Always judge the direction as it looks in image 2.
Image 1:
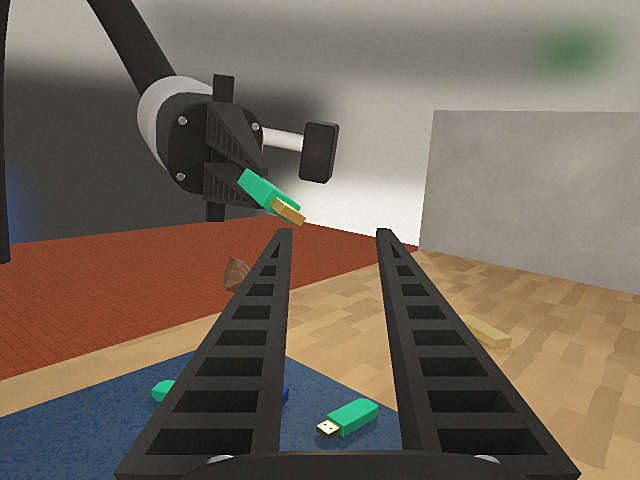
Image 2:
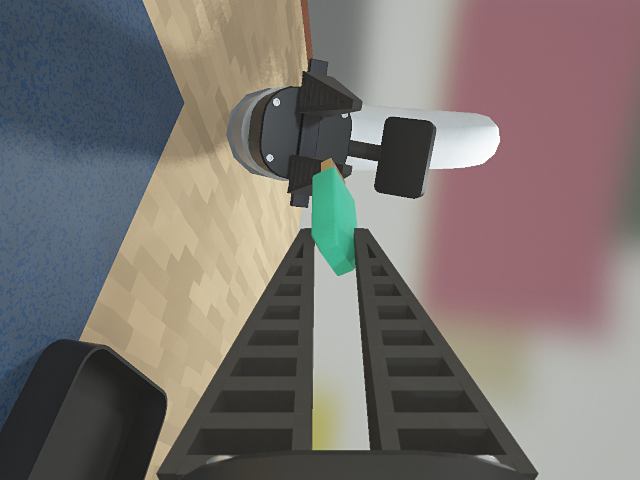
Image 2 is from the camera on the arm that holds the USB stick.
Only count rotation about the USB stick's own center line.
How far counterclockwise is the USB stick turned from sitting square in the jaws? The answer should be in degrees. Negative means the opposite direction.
+29
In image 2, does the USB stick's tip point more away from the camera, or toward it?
away
